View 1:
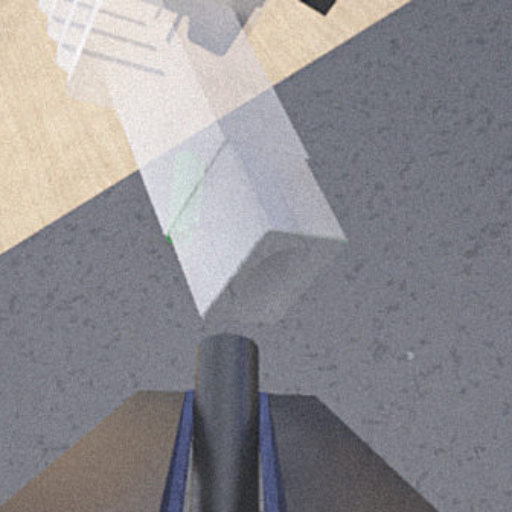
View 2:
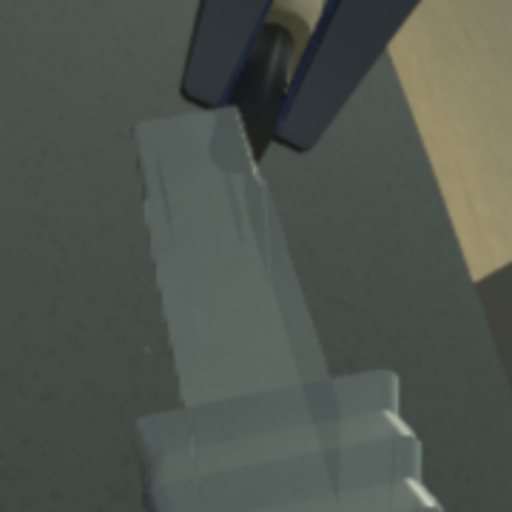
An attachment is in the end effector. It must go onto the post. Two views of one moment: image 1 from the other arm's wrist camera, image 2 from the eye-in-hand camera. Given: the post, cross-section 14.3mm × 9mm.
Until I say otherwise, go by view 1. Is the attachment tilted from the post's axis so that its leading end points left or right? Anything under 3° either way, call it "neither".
Right
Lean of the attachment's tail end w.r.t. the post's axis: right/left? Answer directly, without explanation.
Left
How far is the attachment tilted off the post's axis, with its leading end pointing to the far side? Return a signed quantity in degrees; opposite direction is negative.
1
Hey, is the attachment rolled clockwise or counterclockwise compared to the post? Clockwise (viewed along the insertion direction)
Counterclockwise
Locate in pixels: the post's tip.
(227, 360)
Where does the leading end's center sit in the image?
(273, 281)
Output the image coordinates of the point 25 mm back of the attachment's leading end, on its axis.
(223, 169)
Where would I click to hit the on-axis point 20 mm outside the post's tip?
(229, 253)
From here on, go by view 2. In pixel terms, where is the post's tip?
(242, 139)
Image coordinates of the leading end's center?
(190, 167)
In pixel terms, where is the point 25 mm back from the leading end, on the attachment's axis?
(218, 278)
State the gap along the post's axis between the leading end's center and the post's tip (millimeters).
14.5 mm
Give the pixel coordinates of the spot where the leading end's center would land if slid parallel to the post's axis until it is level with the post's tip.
(204, 121)
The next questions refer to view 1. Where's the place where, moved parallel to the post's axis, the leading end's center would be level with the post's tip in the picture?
(274, 360)
